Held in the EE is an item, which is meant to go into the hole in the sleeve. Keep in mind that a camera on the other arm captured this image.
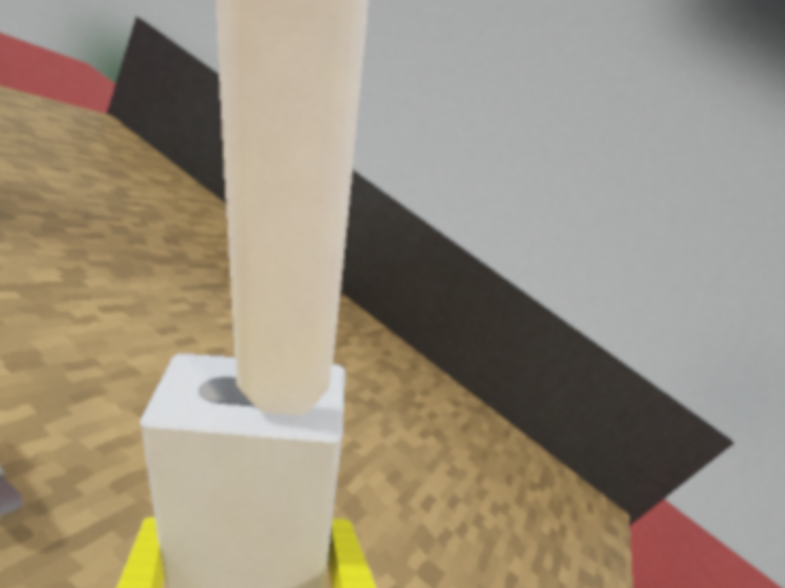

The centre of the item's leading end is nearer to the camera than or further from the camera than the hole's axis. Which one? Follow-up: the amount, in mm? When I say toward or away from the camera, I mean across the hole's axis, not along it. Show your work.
Leading end at [282, 406], hole at [249, 391]
Gap along the axis ≈ 1.2 mm
Pushed straight in, it lands at [282, 413]
Its miss has a component of 21.1 px nearer to the camera
Scale that way ≈ 3.9 px/mm
Offset = 21.1 / 3.9 = 5.4 mm
Answer: Nearer, 5.4 mm
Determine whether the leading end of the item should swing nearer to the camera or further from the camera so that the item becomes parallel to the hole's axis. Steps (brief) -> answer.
If it were straight, the item would be seen about 57° from end-on
It's seen about 49° from end-on
Its back end leans 57 - 49 = 8° nearer to the camera, so its leading end points further from the camera
Answer: Nearer
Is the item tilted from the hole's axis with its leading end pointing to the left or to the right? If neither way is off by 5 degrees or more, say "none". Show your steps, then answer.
Leading end at [282, 406]
30 mm back along its center line: [287, 167]
If it were straight, that would be at [292, 153]
The difference has a component of 5.2 px to the left
At about 10.24 px/mm, that's 5.2 / 10.24 = 0.5 mm
Its back end leans asin(0.5 / 30) = 1° that way, so its leading end points to the right
Answer: none
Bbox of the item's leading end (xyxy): [255, 397, 309, 415]
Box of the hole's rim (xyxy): [197, 376, 300, 408]
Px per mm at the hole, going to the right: 7.0
